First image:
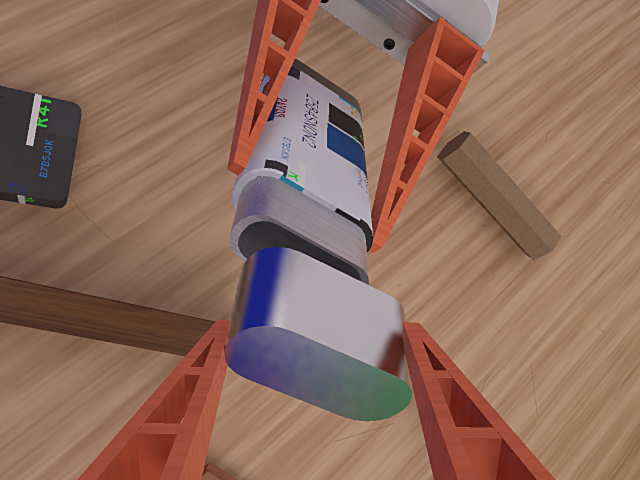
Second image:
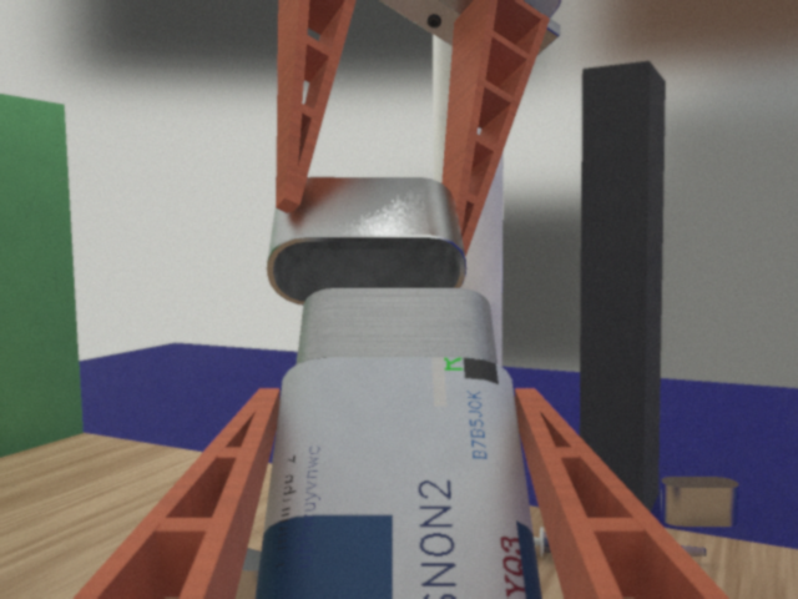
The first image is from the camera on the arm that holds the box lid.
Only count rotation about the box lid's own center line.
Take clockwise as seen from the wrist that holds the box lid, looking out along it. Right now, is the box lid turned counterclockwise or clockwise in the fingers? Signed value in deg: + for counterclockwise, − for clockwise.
-31
